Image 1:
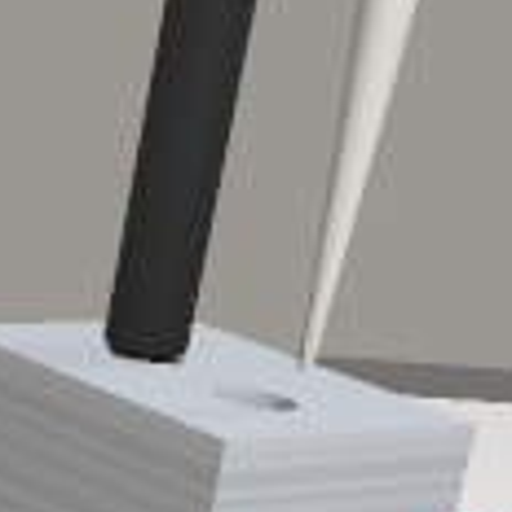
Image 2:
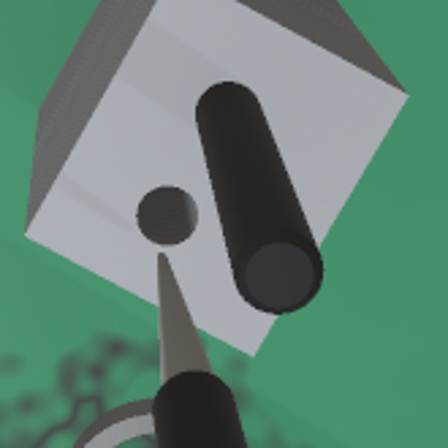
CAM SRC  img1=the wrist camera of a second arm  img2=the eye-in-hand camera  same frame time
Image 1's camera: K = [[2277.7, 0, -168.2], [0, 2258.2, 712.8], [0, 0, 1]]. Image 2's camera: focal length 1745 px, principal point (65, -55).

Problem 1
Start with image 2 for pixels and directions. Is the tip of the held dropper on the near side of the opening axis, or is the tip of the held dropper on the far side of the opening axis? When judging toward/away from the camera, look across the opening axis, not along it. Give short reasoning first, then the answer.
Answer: Image 2: leading end at (161, 257), opening at (167, 215)
Image 1: leading end at (304, 370), opening at (254, 398)
Let g be the gap along the axis, d the offset away from image 2's camera, and s the offset to the right in image 2
s ≈ -1.4 mm
In image 2 it looks 4.8 mm out along the axis: 0.31 g + 0.95 d + 0.01 s = 4.8
In image 1 it looks 3.2 mm out along the axis: 0.98 g - 0.02 d + 0.21 s = 3.2
Solving: g = 3.6 mm, d = 3.9 mm
Answer: Far side

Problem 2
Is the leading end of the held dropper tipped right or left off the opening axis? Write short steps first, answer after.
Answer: Leading end at (161, 257)
50 mm back along its center line: (199, 435)
If it were straight, that would be at (184, 436)
The difference has a component of 15.1 px right
At about 10.84 px/mm, that's 15.1 / 10.84 = 1.4 mm
Its back end leans asin(1.4 / 50) = 2° that way, so its leading end points left
Answer: Left

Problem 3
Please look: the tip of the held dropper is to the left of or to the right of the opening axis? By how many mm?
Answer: Left, 1.4 mm

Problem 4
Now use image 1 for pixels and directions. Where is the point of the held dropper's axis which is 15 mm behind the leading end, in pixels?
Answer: (342, 201)

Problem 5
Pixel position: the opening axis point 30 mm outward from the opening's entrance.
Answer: (326, 58)

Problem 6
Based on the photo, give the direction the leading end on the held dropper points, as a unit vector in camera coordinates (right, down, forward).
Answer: [-0.14, 0.93, 0.35]

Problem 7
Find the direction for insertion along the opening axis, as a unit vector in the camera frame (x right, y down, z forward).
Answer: [-0.13, 0.92, 0.37]

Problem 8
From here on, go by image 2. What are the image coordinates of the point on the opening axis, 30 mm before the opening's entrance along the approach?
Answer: (180, 303)

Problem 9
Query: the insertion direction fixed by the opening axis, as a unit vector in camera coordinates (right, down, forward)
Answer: [0.01, -0.15, 0.99]

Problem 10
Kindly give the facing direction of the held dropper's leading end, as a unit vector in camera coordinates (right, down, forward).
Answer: [-0.02, -0.15, 0.99]

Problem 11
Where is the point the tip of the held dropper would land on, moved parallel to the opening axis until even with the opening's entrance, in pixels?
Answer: (160, 247)

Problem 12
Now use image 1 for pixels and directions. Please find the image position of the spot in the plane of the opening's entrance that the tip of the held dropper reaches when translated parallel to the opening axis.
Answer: (295, 410)

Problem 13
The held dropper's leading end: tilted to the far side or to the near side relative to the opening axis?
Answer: Near side

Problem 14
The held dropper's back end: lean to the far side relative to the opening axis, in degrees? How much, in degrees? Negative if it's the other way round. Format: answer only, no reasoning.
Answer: 2
